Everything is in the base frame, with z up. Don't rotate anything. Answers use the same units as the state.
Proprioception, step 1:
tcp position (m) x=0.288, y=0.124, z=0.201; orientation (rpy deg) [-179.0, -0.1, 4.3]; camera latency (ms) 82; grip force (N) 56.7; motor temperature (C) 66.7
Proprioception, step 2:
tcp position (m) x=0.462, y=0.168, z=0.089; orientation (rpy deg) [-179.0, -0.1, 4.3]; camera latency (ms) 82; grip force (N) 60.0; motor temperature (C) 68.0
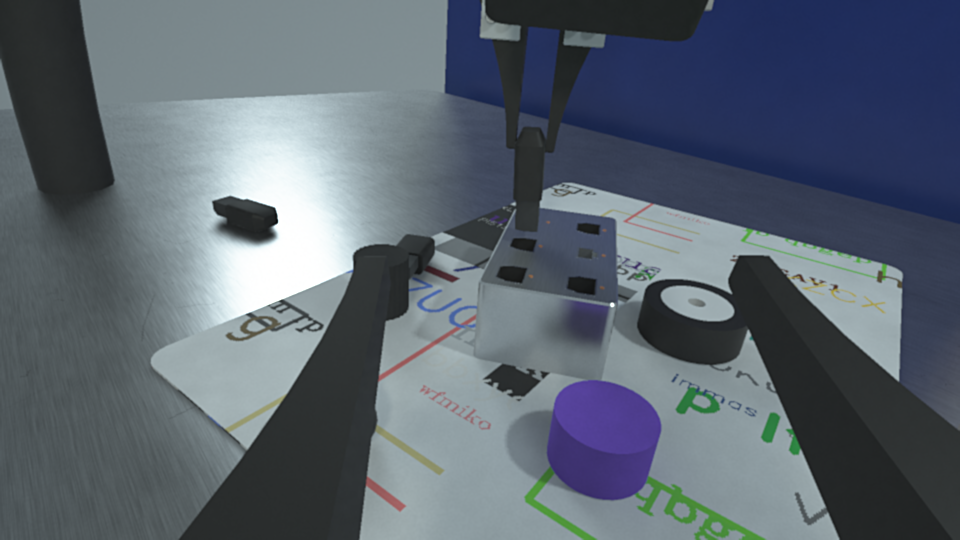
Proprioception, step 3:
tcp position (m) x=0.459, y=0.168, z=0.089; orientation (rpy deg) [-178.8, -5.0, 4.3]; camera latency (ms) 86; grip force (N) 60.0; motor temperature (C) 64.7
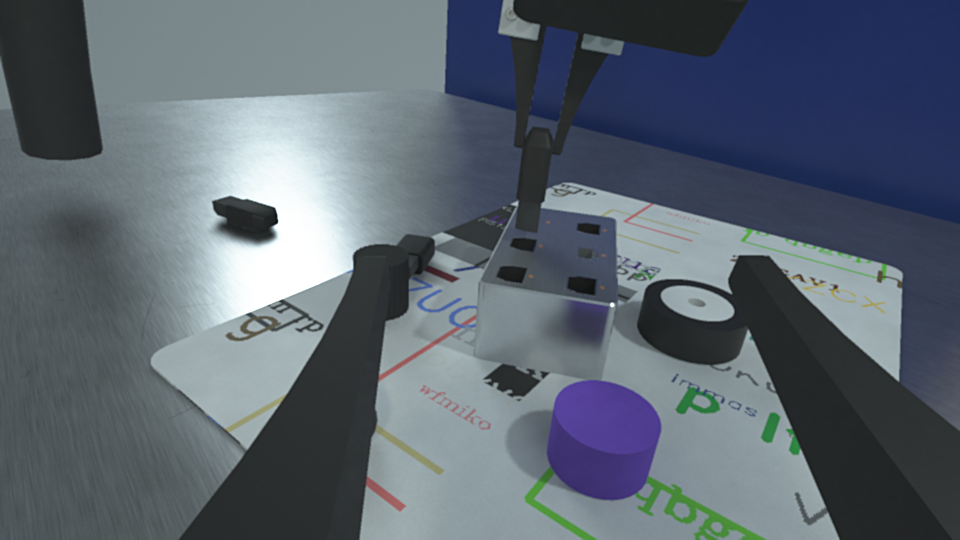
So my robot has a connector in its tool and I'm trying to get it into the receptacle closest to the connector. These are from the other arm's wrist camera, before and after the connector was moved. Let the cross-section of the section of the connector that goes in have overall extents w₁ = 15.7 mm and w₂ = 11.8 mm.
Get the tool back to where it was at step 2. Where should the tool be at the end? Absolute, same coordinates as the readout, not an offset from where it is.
x=0.462, y=0.168, z=0.089
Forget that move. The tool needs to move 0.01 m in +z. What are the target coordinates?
x=0.459, y=0.168, z=0.099
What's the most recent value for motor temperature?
64.7 C
